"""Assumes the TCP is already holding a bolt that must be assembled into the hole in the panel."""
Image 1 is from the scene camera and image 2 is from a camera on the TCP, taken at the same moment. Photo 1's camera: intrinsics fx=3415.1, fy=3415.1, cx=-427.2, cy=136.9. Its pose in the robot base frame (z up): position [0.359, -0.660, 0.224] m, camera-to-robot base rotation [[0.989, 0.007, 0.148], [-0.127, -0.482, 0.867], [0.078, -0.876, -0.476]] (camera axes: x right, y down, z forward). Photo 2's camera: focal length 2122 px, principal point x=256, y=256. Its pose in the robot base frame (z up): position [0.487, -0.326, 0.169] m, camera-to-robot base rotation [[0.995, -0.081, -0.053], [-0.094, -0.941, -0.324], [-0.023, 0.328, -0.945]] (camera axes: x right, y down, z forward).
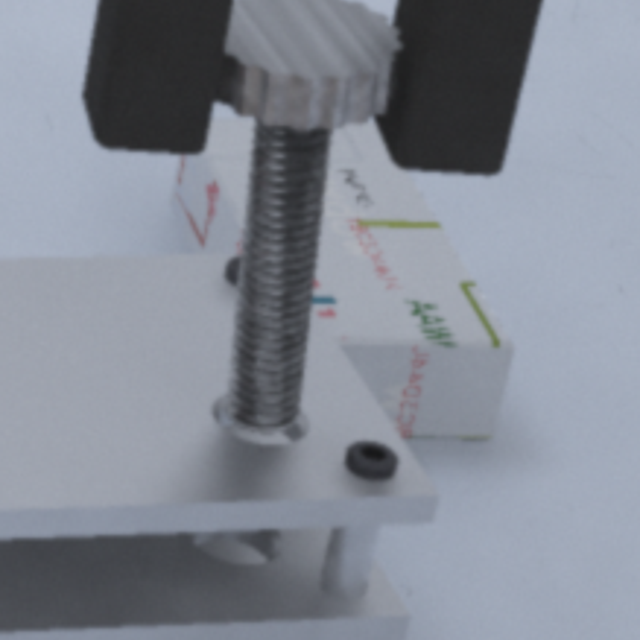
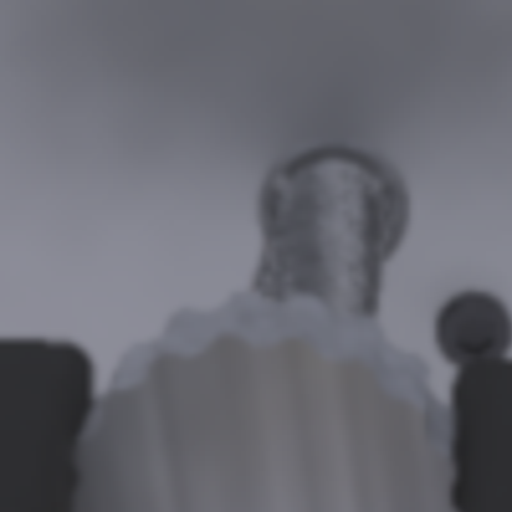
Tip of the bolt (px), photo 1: x=261, y=414
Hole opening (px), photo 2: x=333, y=210
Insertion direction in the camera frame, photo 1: [-0.08, 0.88, 0.48]
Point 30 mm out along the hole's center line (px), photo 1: x=311, y=170
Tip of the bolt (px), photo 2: x=333, y=214
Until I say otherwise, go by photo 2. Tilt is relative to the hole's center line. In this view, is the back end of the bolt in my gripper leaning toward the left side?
Yes
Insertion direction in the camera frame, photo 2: [0.02, -0.33, 0.94]
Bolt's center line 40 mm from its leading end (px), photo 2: x=274, y=469
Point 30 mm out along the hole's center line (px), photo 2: x=339, y=378
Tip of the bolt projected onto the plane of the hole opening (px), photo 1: x=260, y=418
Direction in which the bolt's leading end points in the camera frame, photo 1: [0.01, 0.87, 0.49]
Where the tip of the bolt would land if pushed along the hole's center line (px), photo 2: x=333, y=212
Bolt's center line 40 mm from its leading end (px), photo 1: x=298, y=82
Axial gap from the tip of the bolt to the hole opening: 0.5 mm
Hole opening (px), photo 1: x=260, y=417
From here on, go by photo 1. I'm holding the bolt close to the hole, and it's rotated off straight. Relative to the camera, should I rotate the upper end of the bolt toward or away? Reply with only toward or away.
away
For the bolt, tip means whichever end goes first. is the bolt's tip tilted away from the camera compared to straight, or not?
yes
